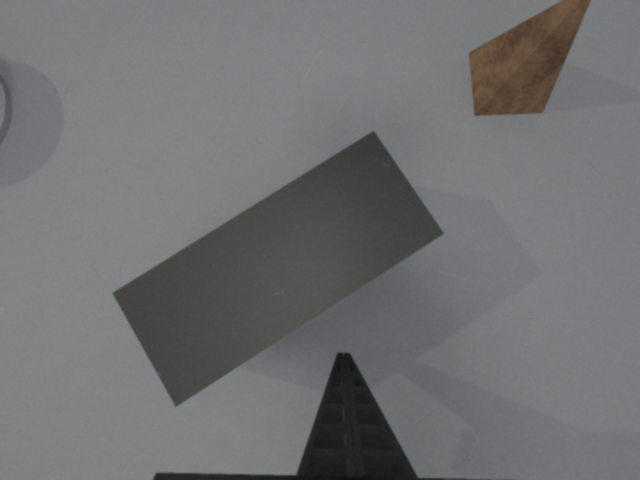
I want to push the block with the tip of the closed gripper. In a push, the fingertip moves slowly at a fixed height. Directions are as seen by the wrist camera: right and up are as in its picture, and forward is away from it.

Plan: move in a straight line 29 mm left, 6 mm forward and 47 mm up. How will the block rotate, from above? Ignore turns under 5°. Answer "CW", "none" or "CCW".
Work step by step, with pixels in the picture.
The push goes from (343, 358) to (287, 266).
In the picture, it goes mostly up.
The center of mass is at (287, 266).
The push's line passes through the center of mass.
Pushing up, through the center of mass, slides it with almost no turn.
Answer: none
